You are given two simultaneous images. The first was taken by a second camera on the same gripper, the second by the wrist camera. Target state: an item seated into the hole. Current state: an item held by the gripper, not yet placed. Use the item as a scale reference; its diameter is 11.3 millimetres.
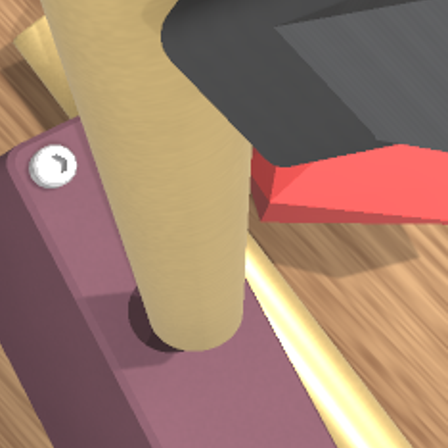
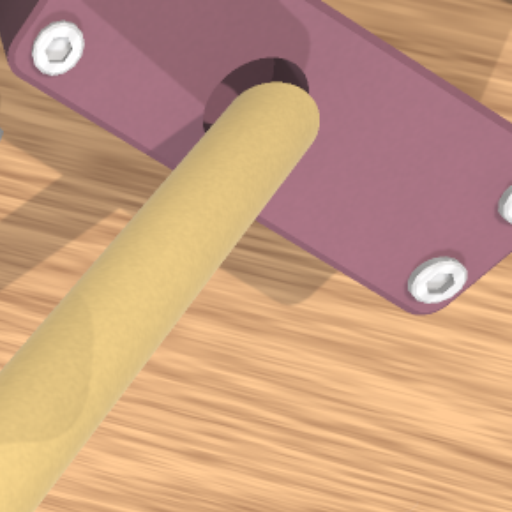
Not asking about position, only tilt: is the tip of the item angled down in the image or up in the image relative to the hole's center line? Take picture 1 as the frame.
Down
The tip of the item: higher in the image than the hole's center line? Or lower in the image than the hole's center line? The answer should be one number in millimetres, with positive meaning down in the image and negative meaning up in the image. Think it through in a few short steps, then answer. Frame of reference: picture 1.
Tip at (194, 312), hole at (170, 312)
Gap along the axis ≈ 6.2 mm
Pushed straight in, it lands at (169, 317)
Its miss has a component of 5.0 px down in the image
Scale that way ≈ 6.65 px/mm
Offset = 5.0 / 6.65 = 0.8 mm
=> 0.8
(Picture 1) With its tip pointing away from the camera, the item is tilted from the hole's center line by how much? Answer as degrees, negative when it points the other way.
30
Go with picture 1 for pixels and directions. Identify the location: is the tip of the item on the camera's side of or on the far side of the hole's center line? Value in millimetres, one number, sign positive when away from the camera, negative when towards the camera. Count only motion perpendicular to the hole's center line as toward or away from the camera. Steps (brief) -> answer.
Picture 1: tip at (194, 312), hole at (170, 312)
Picture 2: tip at (269, 126), hole at (254, 107)
Let g be the gap along the axis, d the offset away from picture 1's camera, and s the offset downward in picture 1
s ≈ 0.8 mm
In picture 1 it looks 2.9 mm out along the axis: 0.5 g + 0.87 d = 2.9
In picture 2 it looks 0.3 mm across the axis (down is positive): -0.99 d + 0.1 s = 0.3
Solving: g = 6.2 mm, d = -0.2 mm
=> -0.2
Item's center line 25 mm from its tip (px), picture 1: (189, 272)
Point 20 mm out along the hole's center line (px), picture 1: (260, 295)
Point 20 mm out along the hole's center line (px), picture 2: (300, 152)
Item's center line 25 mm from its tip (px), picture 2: (190, 223)
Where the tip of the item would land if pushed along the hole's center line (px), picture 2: (256, 113)
